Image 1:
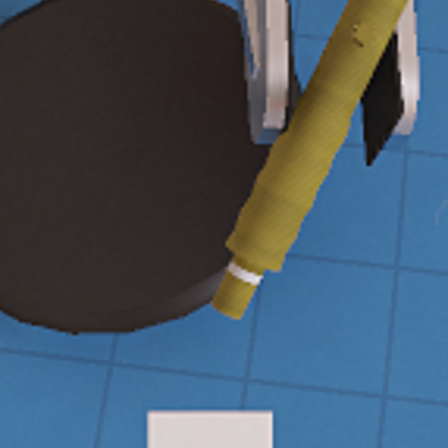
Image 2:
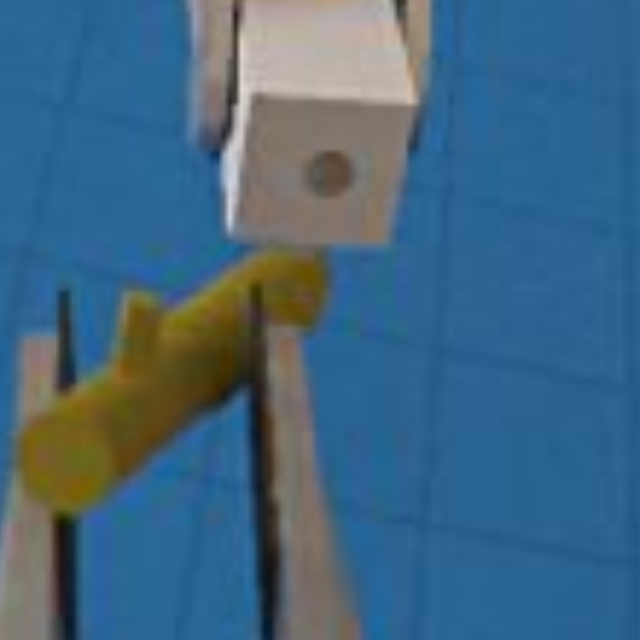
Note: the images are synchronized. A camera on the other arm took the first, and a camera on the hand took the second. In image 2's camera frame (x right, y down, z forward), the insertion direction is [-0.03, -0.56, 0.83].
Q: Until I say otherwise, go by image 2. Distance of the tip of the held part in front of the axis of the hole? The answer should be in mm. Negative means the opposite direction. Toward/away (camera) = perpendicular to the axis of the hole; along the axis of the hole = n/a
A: 0
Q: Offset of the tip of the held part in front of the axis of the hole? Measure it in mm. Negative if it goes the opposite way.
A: 0
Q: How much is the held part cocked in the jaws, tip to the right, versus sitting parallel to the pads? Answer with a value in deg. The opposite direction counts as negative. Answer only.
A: 23
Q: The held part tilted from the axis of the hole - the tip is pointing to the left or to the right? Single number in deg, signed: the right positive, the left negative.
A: 19
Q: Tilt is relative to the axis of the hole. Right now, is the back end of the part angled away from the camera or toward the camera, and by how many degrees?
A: Toward the camera, 27 degrees
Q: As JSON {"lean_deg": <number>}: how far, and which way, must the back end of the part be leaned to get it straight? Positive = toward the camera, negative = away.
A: {"lean_deg": -27}
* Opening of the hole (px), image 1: (204, 413)
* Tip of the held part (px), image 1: (226, 311)
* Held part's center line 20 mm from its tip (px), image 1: (302, 156)
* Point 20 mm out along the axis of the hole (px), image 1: (204, 241)
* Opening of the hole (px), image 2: (329, 174)
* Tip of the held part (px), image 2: (309, 271)
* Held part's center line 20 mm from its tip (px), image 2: (216, 344)
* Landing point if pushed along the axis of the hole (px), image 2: (297, 179)
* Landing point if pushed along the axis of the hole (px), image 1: (226, 413)
